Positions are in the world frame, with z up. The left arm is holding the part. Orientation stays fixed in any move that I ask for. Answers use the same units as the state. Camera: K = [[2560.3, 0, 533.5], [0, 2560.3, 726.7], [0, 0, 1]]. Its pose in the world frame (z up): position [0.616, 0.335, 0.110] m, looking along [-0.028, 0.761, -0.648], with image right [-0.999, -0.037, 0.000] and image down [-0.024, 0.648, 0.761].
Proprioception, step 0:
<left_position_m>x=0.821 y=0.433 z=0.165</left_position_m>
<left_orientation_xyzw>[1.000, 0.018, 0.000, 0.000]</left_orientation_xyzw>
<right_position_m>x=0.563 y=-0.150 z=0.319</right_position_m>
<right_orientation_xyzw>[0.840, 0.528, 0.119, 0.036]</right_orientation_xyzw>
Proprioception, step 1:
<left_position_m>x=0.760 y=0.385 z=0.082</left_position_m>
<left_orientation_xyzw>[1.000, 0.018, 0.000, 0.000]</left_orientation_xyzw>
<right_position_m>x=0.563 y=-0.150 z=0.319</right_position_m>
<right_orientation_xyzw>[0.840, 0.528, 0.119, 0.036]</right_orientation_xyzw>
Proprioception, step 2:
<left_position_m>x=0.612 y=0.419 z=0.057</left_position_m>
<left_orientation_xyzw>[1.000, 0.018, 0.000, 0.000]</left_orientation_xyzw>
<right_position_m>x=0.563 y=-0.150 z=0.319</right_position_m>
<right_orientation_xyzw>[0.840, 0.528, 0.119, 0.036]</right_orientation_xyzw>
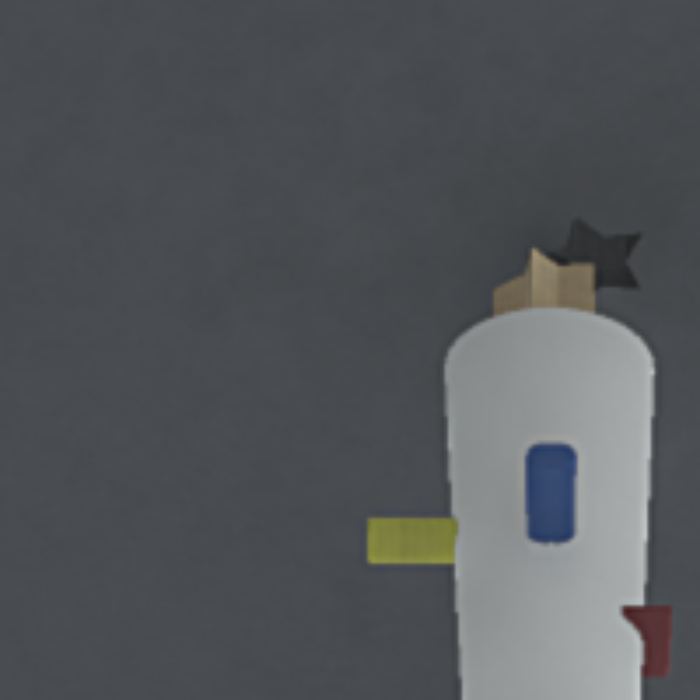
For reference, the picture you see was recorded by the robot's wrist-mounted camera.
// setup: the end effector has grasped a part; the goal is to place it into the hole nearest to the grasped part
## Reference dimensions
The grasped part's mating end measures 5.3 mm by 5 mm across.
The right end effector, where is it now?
x=0.563 y=-0.150 z=0.319
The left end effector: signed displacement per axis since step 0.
x=-0.209 y=-0.014 z=-0.108
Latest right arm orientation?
[0.840, 0.528, 0.119, 0.036]
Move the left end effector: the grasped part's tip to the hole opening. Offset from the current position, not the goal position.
x=-0.002 y=0.000 z=-0.002
